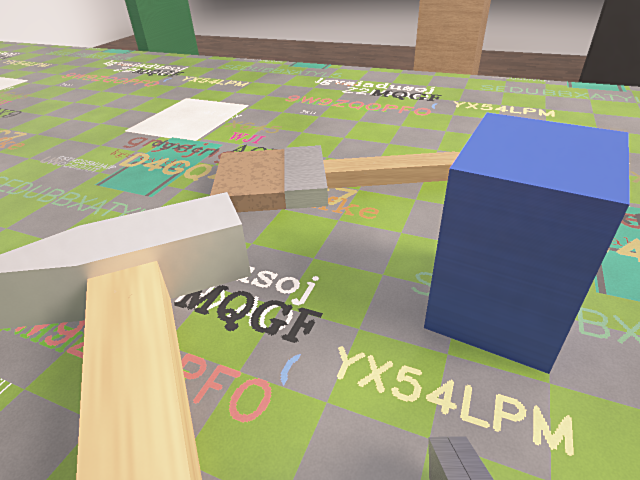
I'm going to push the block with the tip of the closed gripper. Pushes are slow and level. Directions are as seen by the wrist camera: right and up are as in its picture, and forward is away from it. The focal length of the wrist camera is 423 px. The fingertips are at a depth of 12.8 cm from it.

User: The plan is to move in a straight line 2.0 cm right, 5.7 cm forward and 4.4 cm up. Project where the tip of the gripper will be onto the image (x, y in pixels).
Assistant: (453, 289)

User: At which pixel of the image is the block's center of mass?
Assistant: (517, 238)

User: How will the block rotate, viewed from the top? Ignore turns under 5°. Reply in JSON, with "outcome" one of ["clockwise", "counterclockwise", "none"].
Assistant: {"outcome": "clockwise"}

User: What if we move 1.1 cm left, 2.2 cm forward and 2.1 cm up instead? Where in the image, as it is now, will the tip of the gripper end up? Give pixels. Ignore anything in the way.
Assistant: (396, 364)
